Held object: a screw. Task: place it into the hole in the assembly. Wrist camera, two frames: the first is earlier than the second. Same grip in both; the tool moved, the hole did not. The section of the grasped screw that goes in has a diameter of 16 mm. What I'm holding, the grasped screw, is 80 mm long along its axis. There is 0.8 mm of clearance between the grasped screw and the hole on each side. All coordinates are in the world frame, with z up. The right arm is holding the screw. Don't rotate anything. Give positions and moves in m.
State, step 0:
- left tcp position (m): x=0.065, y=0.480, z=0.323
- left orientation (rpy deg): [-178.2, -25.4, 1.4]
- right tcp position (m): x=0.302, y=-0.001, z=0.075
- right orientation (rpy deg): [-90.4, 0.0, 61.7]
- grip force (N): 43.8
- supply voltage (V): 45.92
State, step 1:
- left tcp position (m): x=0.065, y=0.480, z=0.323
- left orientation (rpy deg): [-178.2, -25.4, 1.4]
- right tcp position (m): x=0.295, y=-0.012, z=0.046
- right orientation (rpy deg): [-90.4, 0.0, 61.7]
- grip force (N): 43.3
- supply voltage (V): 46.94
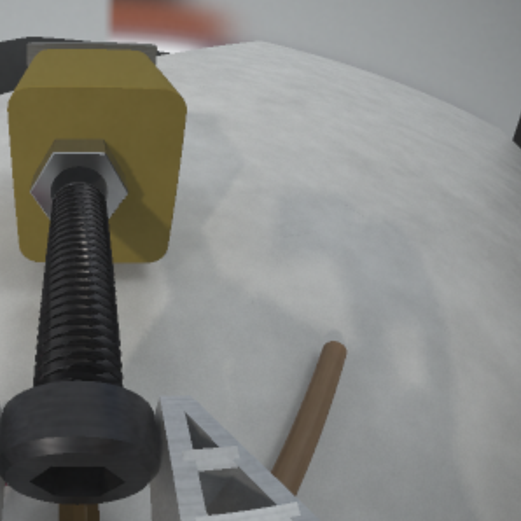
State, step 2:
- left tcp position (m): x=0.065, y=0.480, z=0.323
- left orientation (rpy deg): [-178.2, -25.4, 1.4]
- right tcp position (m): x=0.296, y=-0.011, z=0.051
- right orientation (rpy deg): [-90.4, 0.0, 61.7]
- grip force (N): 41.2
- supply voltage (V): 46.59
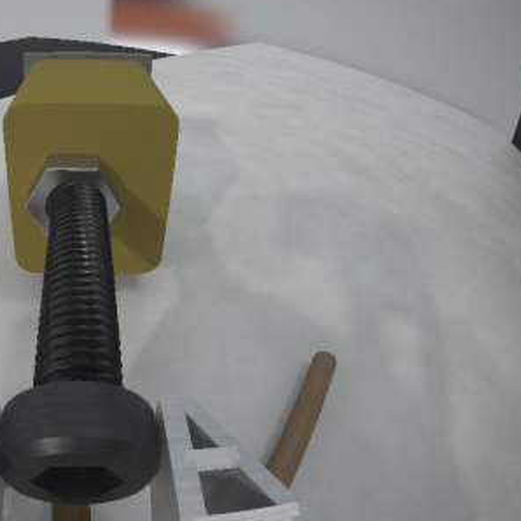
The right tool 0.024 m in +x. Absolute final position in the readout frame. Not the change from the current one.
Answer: x=0.320, y=-0.011, z=0.051
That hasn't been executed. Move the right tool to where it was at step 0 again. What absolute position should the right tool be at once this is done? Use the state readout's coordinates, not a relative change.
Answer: x=0.302, y=-0.001, z=0.075
